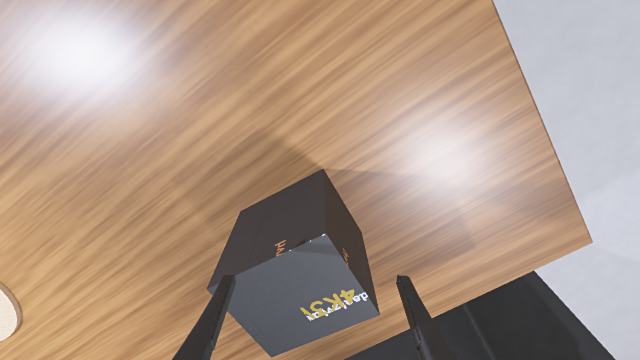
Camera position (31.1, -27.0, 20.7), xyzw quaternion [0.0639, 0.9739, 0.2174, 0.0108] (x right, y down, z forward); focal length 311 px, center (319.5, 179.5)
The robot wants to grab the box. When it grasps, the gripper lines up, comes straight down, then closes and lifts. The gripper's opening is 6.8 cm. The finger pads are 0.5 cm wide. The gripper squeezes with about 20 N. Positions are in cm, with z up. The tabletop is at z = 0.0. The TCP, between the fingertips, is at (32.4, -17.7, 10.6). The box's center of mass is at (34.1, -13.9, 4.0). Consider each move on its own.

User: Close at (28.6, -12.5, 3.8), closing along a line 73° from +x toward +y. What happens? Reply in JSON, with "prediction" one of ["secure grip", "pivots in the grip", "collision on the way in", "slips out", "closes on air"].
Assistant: {"prediction": "closes on air"}

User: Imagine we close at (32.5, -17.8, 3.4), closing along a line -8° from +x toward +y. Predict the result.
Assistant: It slips out as the fingers close.

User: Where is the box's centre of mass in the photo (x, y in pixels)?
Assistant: (299, 255)

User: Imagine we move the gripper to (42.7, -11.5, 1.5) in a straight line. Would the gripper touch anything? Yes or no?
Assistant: Yes
